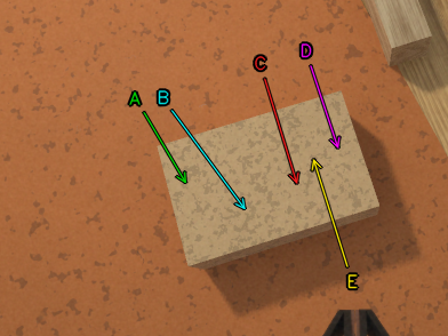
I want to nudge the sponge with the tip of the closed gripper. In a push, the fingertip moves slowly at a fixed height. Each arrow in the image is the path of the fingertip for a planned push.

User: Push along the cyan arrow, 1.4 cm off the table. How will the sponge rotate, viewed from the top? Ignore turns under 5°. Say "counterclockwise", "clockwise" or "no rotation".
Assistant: counterclockwise

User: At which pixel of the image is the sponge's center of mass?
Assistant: [271, 181]

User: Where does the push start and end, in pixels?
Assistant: From [171, 110] to [244, 208]
